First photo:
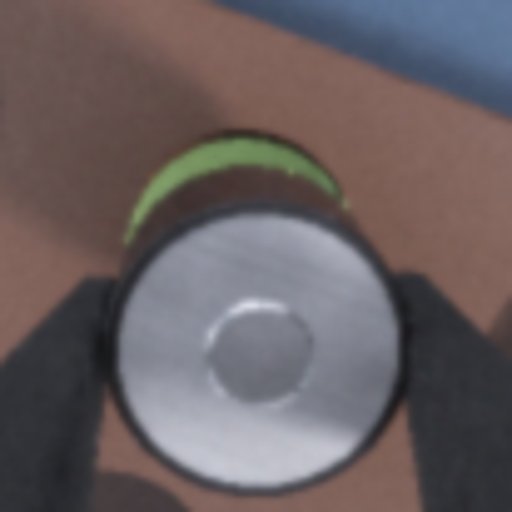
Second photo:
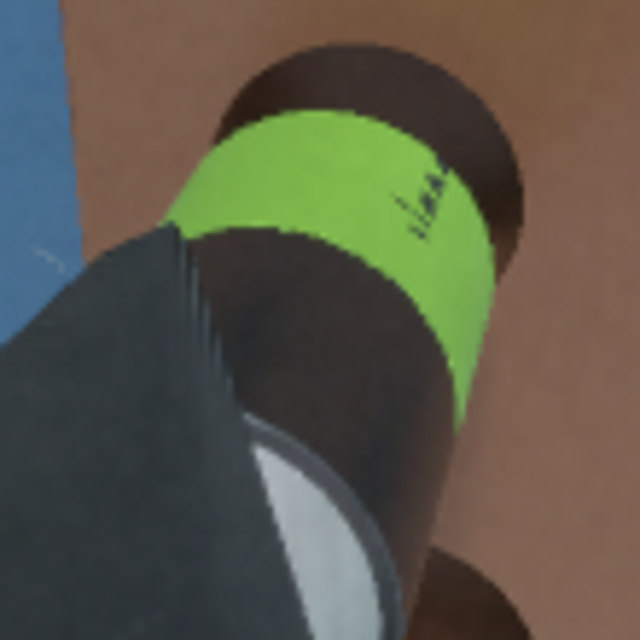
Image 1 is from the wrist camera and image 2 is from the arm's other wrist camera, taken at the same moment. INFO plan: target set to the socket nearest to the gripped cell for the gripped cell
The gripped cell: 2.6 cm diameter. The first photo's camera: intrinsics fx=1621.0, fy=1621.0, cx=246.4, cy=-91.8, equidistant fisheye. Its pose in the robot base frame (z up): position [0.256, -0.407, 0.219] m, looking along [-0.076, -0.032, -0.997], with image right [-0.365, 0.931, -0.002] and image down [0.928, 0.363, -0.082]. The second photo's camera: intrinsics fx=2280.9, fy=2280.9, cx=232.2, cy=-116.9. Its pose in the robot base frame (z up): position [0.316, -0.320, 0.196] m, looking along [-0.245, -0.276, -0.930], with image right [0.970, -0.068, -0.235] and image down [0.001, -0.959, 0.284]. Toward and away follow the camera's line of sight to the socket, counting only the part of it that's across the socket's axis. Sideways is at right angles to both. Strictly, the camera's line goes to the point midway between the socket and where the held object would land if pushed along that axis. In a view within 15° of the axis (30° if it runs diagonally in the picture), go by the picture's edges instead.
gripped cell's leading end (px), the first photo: [241, 252]
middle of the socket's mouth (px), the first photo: [241, 239]
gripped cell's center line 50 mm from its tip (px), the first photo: [259, 353]
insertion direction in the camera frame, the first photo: [0.00, 0.08, 1.00]
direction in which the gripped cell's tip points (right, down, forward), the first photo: [-0.03, 0.04, 1.00]
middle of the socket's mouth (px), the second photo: [363, 193]
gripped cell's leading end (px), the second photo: [329, 265]
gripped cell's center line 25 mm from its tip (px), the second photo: [266, 410]
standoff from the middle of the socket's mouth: 0.014 m
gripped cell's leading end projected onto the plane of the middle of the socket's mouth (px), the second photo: [361, 193]
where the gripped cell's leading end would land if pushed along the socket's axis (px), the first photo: [242, 237]
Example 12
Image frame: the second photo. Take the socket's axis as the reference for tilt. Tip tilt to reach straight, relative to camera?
3° toward the camera.
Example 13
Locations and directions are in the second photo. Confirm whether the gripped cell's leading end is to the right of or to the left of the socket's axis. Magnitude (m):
0.000 m
